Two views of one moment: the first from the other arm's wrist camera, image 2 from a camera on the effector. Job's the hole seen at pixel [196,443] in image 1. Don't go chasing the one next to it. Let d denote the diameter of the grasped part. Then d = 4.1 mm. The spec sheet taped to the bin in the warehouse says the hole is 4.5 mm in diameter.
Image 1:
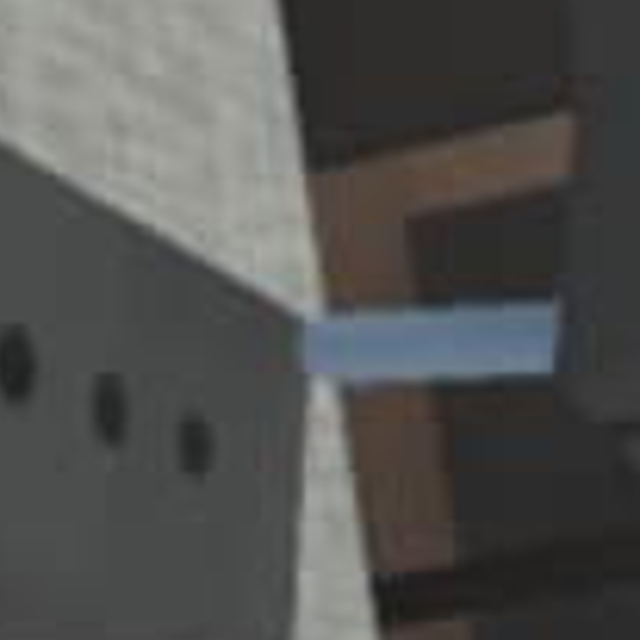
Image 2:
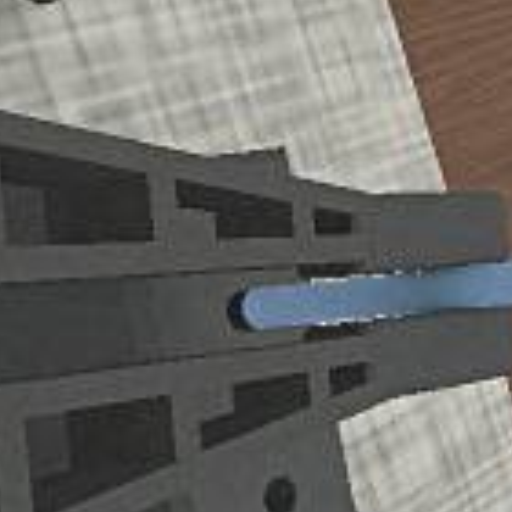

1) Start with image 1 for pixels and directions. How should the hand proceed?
Shift the grasped part 5.3 mm toward the bottom of the picture and 2.2 mm to the near side. Then guide it straight in.
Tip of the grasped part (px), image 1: (307, 351)
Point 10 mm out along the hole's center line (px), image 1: (344, 436)
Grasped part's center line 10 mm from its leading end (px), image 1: (457, 342)
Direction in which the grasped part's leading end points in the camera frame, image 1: [-0.95, 0.06, 0.30]
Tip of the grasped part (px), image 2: (253, 308)
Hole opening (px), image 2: (244, 311)
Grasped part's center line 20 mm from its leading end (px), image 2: (416, 292)
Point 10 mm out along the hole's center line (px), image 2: (320, 303)
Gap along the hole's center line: 6.8 mm
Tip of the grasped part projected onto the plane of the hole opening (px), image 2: (200, 314)
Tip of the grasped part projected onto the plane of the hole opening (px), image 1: (209, 356)
